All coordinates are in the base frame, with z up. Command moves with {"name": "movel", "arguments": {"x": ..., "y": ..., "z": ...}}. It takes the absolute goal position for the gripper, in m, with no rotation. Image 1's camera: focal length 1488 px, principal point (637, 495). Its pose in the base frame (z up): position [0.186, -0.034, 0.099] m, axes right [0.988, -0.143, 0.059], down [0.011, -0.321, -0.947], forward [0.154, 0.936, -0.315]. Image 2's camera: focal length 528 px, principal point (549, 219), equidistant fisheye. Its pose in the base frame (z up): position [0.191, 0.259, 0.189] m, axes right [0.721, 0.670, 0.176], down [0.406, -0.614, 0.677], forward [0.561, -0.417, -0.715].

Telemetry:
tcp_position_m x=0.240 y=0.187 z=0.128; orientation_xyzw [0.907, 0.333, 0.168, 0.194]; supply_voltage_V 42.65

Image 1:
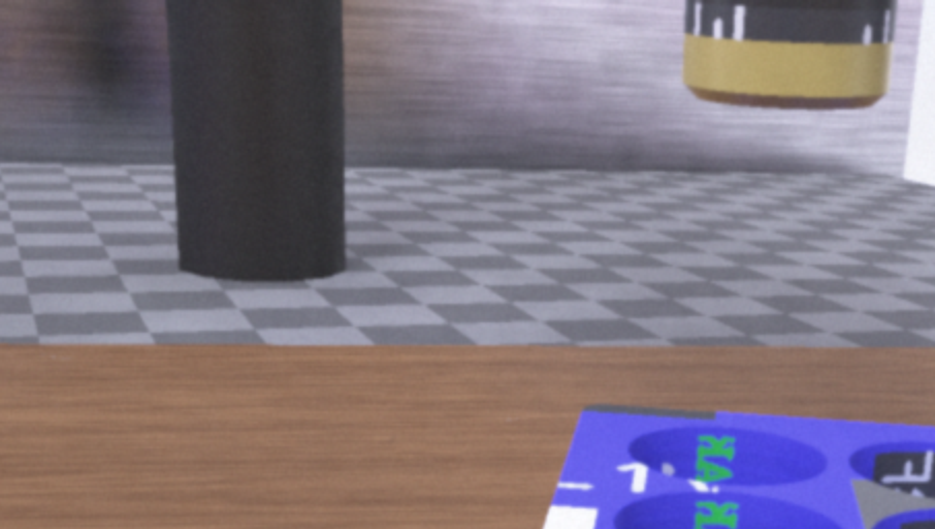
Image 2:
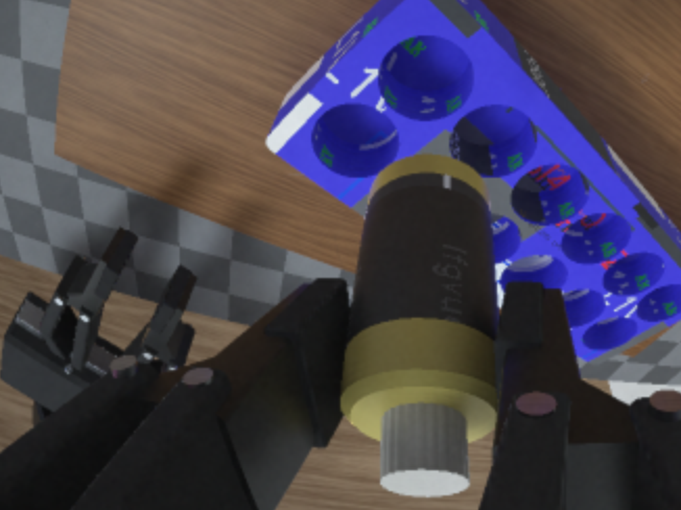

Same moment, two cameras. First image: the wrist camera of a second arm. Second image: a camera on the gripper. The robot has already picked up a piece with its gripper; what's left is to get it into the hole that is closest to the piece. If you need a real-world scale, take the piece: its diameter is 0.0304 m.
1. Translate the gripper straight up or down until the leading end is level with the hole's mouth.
{"name": "movel", "arguments": {"x": 0.240, "y": 0.187, "z": 0.072}}

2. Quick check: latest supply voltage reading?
42.65 V
